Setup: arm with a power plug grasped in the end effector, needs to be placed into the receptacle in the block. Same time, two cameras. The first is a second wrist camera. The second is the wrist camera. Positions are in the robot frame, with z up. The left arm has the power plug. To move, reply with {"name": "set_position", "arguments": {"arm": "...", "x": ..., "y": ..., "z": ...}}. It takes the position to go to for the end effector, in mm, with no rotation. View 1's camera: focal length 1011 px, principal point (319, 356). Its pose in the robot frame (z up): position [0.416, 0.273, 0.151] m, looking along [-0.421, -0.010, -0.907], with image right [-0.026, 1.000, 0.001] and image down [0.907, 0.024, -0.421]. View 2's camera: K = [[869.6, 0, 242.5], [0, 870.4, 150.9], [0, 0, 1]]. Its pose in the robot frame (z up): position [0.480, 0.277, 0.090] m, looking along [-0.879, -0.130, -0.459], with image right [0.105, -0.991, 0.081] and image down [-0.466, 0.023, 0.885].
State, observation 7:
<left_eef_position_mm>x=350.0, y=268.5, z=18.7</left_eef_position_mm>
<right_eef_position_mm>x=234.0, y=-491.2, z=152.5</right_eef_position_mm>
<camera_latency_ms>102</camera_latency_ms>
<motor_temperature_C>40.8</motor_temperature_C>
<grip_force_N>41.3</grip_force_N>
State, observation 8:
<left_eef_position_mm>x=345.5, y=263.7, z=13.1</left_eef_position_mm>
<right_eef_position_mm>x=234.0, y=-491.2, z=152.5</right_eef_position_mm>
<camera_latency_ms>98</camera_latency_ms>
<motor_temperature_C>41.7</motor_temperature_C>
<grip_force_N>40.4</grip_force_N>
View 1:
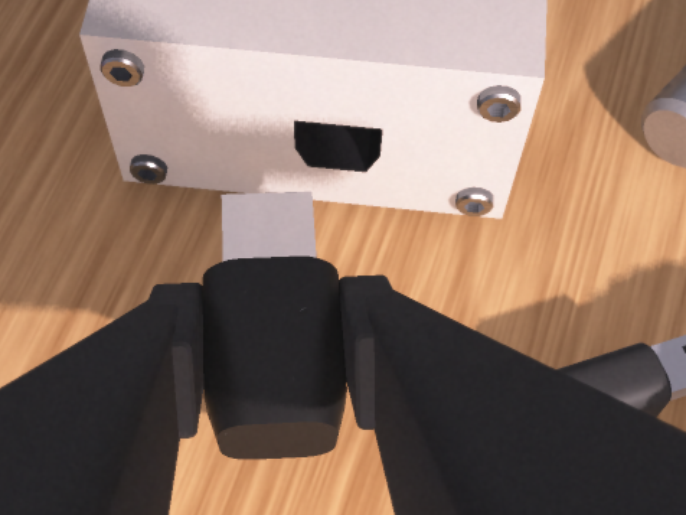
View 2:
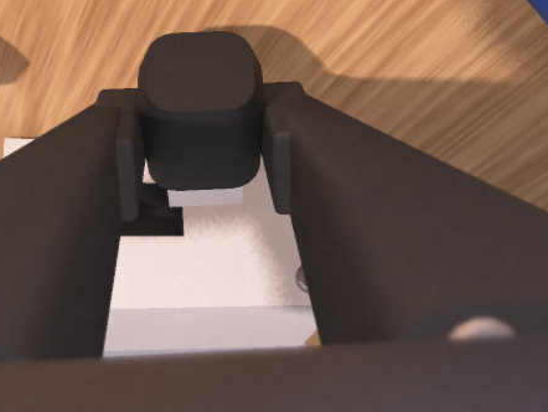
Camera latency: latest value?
98 ms

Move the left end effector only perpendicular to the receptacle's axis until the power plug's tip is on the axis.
{"name": "set_position", "arguments": {"arm": "left", "x": 346.4, "y": 273.2, "z": 13.7}}
